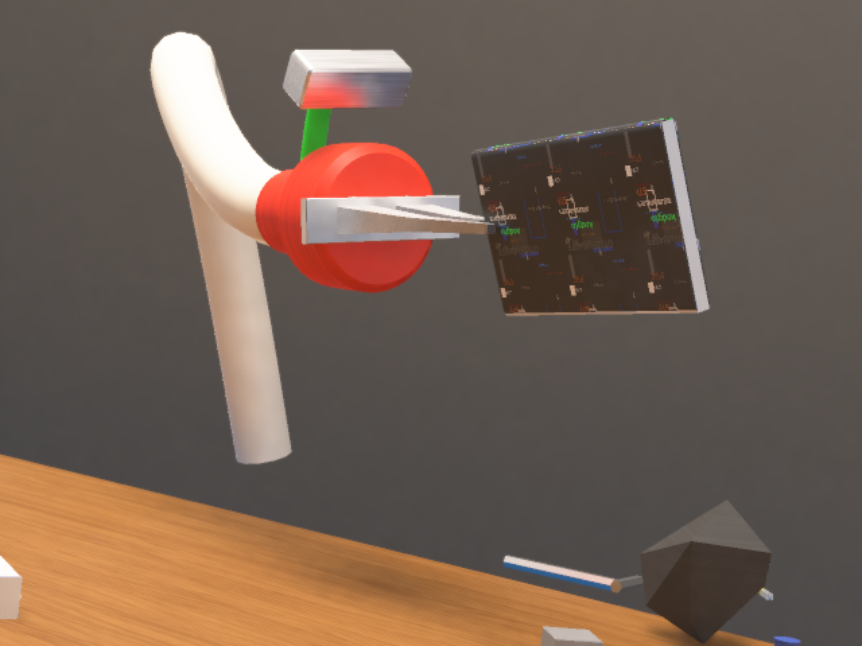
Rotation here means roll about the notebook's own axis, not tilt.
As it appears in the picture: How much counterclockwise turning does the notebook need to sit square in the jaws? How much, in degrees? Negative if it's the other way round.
-11

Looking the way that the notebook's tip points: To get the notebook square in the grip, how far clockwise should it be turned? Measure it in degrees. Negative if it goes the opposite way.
-11

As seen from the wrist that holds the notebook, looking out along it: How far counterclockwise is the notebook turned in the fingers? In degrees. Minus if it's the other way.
-11

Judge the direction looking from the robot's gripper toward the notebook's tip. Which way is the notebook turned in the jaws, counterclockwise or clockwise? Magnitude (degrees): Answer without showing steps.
Clockwise, 11 degrees
